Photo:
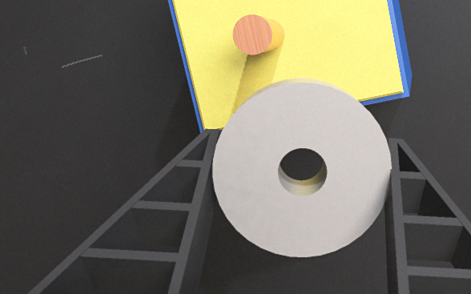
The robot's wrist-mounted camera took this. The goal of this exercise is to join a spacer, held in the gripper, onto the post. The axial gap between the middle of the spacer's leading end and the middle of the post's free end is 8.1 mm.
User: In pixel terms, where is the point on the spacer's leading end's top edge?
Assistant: (301, 77)

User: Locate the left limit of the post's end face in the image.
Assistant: (232, 34)

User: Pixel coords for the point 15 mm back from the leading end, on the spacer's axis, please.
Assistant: (302, 171)

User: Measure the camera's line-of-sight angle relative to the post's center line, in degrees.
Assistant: 8 deg

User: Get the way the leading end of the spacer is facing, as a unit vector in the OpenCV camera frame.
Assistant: [-0.04, -0.18, 0.98]

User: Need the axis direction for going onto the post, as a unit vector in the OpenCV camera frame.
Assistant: [0.03, -0.18, 0.98]

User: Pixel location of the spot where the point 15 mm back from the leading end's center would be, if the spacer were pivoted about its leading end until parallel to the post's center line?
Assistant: (298, 171)

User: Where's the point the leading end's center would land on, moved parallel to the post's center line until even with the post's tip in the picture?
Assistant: (302, 152)

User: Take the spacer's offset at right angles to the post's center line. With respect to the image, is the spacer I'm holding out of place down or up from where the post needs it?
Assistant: down

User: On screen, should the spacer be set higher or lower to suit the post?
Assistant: higher

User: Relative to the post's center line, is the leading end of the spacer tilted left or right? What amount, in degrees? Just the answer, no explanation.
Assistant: Left, 4 deg

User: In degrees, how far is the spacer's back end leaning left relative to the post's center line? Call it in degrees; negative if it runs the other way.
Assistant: -4
